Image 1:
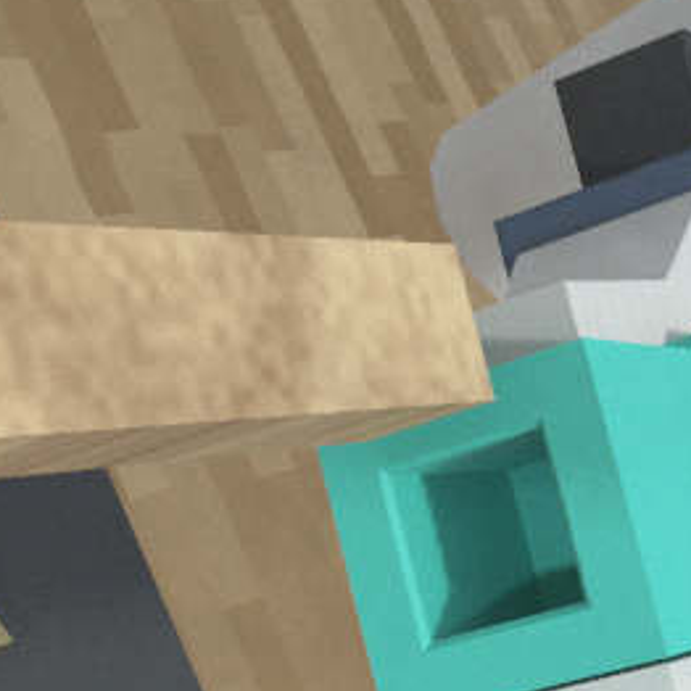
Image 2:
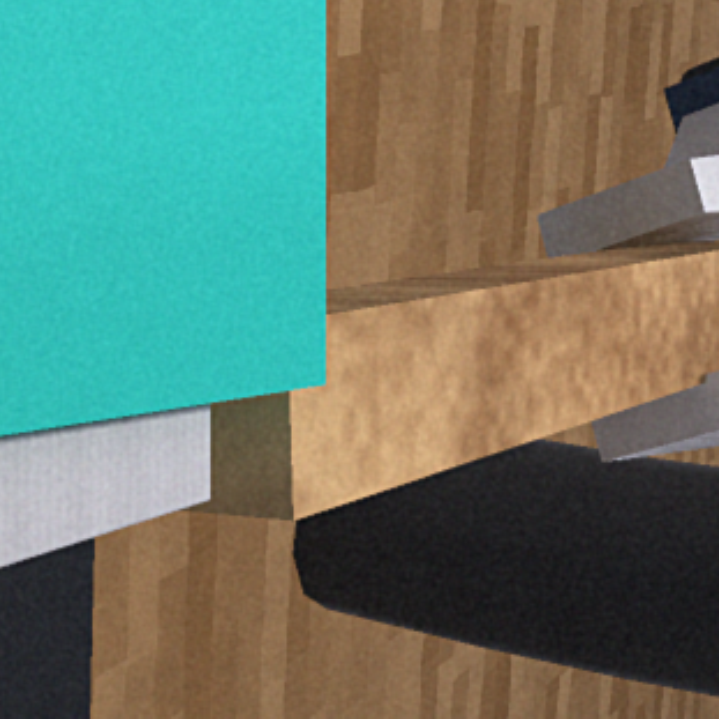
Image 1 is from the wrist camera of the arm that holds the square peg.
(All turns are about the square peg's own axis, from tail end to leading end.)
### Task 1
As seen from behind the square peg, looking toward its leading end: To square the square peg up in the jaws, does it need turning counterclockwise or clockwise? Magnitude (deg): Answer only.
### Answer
Clockwise, 16.7 degrees
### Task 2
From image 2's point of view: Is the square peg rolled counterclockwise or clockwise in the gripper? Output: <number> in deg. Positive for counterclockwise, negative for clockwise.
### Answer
-16.7
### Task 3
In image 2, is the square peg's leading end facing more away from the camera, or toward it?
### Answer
Toward
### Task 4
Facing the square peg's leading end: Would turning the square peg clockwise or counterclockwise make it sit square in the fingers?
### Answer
Counterclockwise
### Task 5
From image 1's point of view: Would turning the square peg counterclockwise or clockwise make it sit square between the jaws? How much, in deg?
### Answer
Clockwise, 16.7 degrees
